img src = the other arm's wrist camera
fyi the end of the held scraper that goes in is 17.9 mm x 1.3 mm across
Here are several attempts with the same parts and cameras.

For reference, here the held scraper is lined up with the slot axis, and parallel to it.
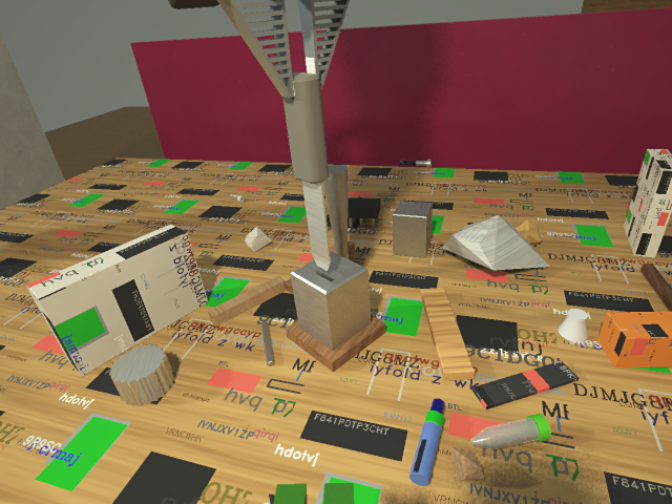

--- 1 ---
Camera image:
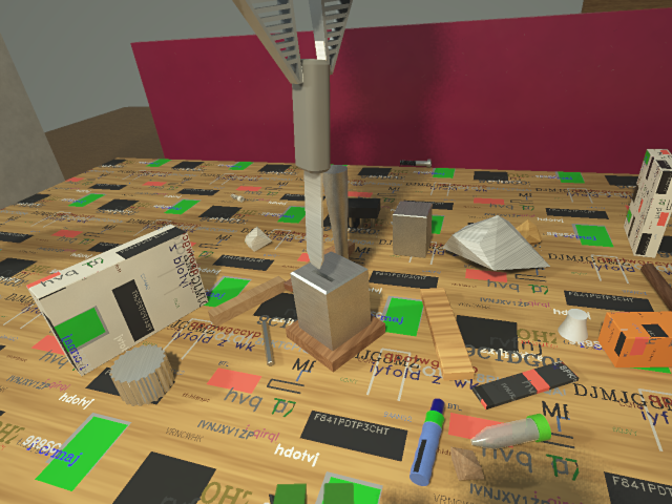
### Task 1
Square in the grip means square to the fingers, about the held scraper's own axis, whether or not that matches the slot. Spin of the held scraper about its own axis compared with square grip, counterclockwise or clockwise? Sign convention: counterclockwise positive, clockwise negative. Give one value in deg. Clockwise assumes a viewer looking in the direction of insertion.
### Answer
-7
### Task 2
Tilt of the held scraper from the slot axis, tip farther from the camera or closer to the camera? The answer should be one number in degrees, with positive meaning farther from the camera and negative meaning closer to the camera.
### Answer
-4
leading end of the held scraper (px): (315, 266)
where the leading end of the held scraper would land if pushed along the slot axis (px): (317, 283)
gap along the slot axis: 13 mm

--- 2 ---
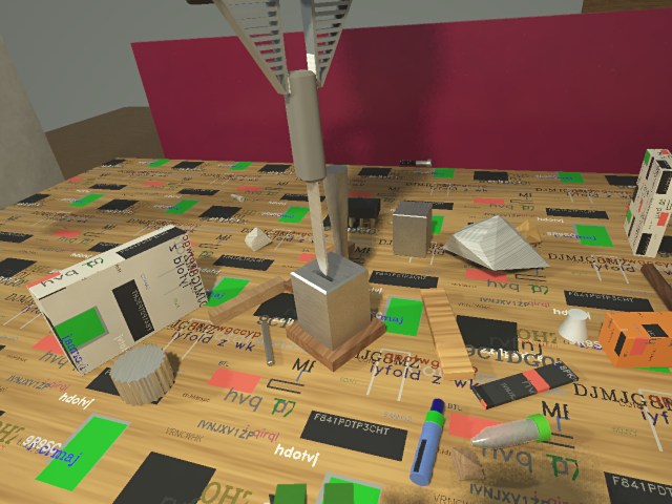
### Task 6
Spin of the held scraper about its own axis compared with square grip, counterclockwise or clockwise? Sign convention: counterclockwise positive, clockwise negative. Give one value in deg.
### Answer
-11
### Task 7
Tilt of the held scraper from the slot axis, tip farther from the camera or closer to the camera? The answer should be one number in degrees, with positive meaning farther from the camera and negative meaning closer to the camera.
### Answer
-4
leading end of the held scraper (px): (323, 272)
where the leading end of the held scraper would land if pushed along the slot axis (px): (324, 282)
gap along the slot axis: 8 mm
